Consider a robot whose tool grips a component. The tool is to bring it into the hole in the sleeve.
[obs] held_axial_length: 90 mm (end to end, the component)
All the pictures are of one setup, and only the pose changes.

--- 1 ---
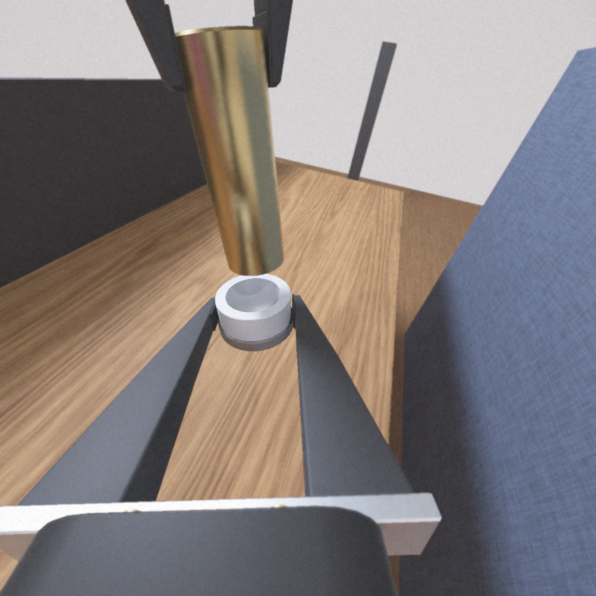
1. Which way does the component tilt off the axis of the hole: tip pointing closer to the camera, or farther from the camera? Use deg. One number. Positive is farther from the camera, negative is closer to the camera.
+1
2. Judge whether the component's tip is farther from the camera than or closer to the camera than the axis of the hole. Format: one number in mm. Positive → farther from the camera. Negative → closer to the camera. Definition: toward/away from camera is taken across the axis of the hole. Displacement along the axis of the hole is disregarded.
+4
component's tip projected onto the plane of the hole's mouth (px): (259, 288)

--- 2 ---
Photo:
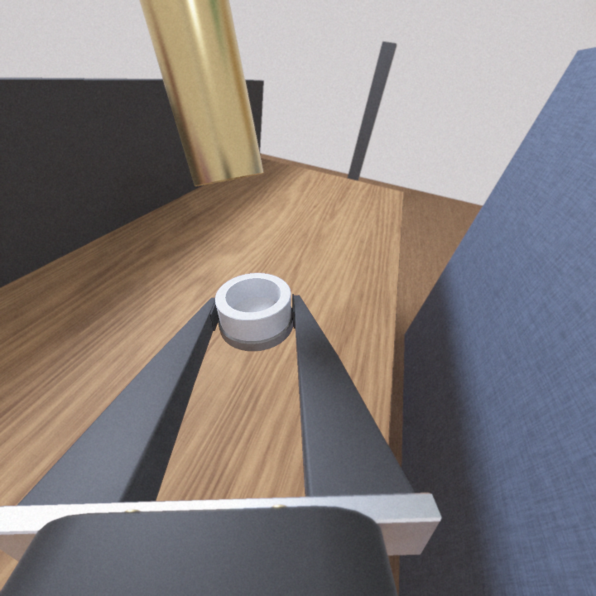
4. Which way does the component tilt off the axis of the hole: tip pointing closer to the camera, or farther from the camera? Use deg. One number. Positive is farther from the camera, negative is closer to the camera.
-16
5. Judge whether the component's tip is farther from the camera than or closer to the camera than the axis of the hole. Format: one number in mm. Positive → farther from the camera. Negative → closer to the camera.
+4
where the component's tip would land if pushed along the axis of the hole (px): (246, 290)

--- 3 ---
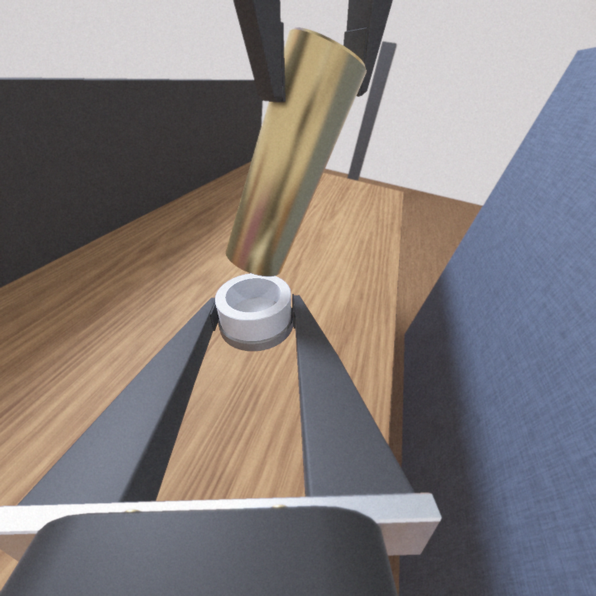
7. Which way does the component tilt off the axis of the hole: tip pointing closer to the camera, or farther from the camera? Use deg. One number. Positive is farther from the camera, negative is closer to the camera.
-2
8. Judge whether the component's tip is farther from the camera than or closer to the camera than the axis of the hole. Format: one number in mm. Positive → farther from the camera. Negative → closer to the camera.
0
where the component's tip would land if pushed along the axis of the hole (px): (258, 293)

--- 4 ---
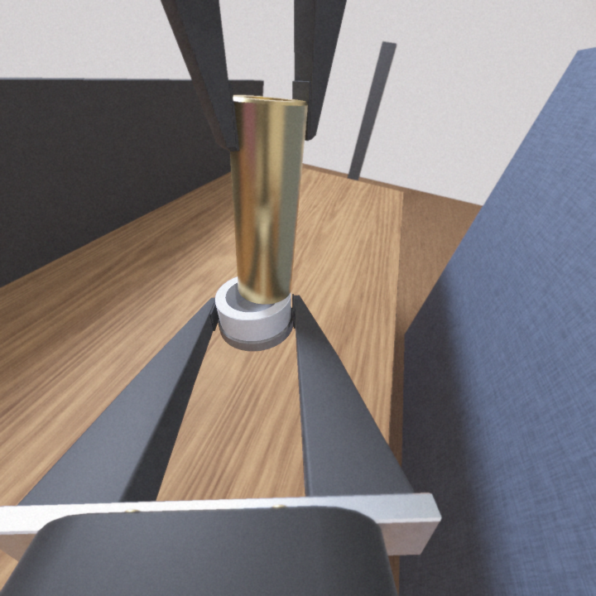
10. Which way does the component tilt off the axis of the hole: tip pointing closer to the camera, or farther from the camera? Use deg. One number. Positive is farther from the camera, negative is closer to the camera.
0
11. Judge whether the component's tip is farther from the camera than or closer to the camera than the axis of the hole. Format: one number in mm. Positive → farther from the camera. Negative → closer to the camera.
+3
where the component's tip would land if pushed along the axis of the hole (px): (265, 290)

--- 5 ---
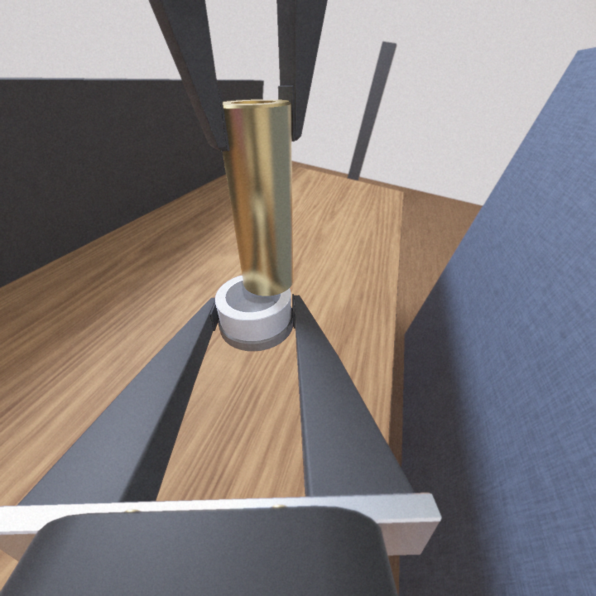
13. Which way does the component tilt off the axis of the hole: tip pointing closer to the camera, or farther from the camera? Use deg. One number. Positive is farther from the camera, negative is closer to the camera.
0
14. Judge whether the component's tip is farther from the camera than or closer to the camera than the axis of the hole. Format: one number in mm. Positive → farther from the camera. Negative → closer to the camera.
+12
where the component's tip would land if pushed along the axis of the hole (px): (268, 280)

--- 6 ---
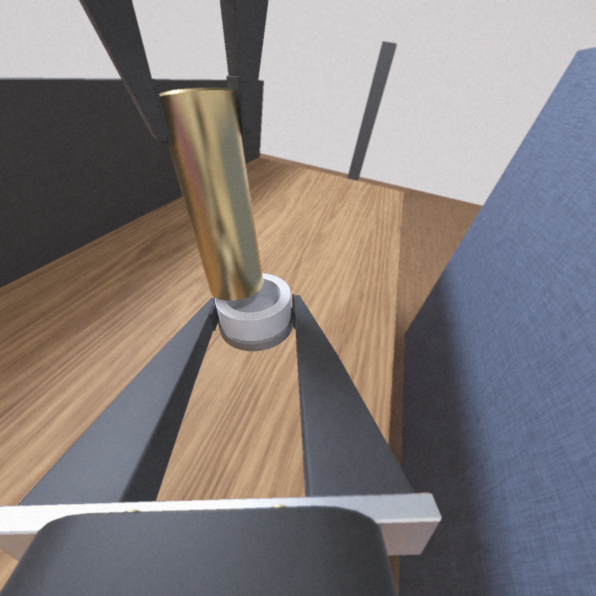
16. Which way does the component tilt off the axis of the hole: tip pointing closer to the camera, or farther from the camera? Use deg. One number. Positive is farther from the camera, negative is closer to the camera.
-7
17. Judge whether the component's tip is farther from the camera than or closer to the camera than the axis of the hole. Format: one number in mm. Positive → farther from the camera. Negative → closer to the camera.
+4
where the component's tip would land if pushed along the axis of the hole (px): (238, 291)

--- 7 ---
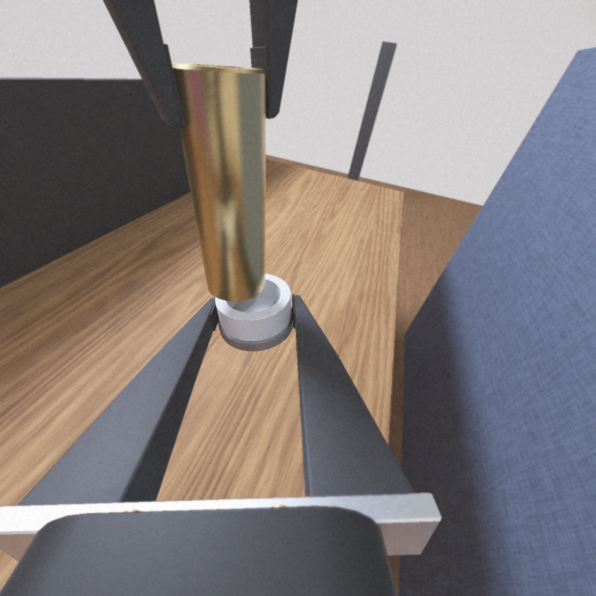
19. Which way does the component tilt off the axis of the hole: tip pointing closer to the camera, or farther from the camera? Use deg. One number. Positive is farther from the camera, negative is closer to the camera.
+3
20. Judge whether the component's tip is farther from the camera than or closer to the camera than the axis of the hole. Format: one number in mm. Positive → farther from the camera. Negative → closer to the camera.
-3
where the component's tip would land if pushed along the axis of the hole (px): (239, 299)

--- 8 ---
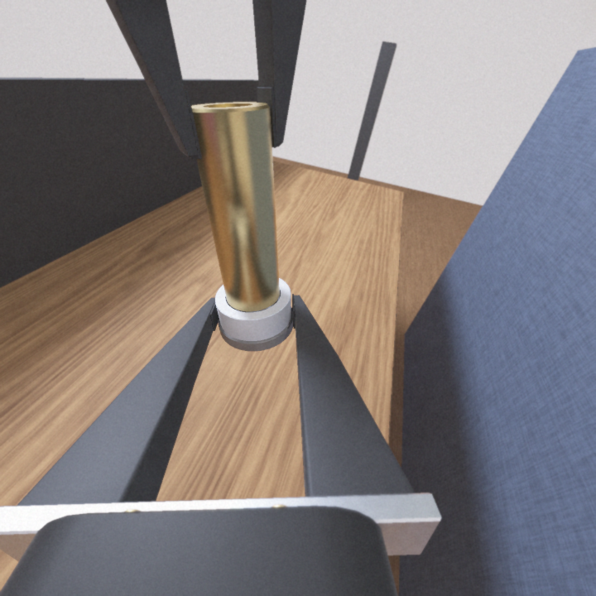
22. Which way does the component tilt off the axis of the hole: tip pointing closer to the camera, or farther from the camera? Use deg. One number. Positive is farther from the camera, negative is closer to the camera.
0
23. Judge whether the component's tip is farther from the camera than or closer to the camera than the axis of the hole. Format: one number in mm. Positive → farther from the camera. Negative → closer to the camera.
0
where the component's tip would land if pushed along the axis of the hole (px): (253, 293)
